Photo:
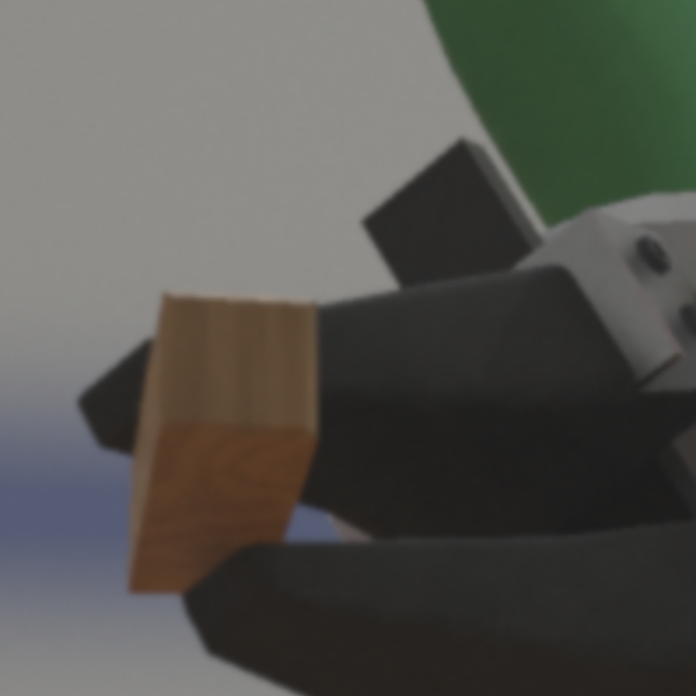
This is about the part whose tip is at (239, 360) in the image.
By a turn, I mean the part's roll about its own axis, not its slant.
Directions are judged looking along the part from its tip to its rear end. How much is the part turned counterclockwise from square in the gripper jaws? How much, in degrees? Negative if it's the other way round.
-27

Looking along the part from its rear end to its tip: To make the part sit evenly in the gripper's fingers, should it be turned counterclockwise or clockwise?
clockwise

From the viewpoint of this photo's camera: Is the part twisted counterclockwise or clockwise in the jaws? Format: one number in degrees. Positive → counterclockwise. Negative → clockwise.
-27

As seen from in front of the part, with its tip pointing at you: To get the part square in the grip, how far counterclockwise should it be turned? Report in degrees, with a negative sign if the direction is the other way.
27
